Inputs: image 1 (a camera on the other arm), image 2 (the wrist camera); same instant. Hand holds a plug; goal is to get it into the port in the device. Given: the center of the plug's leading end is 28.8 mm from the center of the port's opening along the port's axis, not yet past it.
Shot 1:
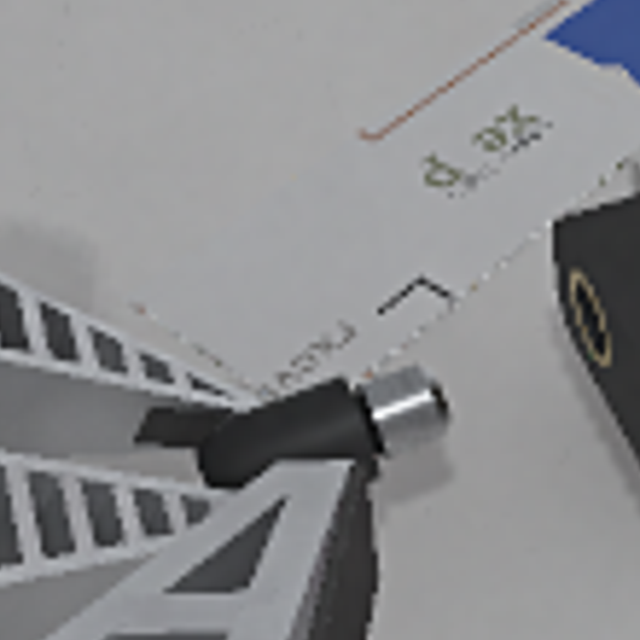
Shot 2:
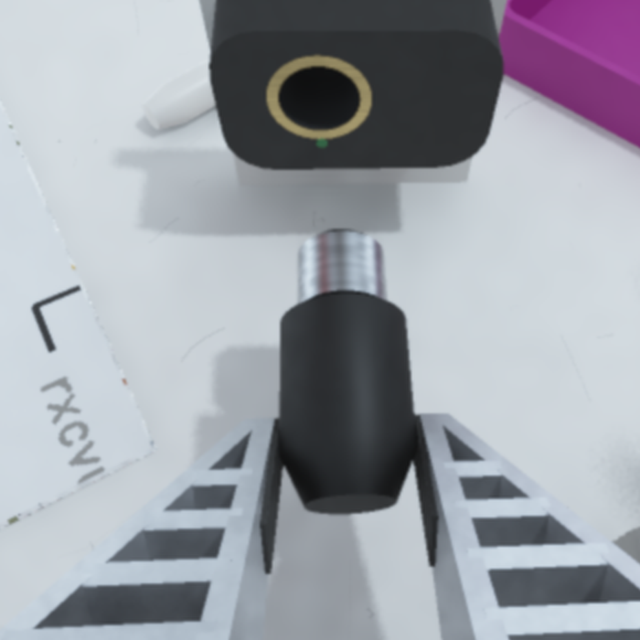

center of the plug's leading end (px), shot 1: (441, 396)
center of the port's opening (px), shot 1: (590, 318)
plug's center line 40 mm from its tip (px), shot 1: (209, 484)
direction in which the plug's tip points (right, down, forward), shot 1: [0.89, -0.33, 0.30]
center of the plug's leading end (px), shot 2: (340, 245)
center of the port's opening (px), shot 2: (319, 100)
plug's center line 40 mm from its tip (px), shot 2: (350, 501)
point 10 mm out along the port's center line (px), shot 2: (320, 142)
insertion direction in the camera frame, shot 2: [-0.06, -0.87, 0.49]
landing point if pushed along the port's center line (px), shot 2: (336, 115)
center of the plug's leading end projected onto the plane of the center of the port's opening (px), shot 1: (597, 342)
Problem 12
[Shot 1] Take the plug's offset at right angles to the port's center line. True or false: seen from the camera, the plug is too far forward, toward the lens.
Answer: False
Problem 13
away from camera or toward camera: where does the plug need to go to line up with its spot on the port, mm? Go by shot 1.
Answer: toward camera, 0.7 mm
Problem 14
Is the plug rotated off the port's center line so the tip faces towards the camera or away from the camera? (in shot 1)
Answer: towards
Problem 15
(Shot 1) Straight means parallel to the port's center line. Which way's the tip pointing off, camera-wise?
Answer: Toward the camera.
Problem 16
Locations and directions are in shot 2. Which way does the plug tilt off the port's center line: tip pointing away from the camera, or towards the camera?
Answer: towards
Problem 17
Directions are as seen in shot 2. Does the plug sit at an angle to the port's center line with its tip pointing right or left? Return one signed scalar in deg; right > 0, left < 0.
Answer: -1
